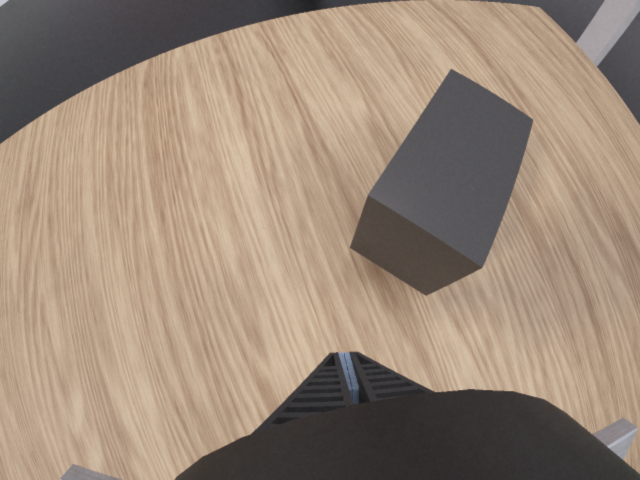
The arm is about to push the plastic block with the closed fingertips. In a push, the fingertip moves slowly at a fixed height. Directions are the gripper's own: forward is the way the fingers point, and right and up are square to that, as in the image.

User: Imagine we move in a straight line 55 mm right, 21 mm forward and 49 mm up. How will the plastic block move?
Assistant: It slides, and turns counterclockwise by about 10° (seen from above).

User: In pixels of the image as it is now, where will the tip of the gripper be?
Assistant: (464, 223)

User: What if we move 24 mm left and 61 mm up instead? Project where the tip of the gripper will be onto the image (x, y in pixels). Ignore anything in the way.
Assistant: (266, 194)

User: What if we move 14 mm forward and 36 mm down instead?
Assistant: (340, 420)
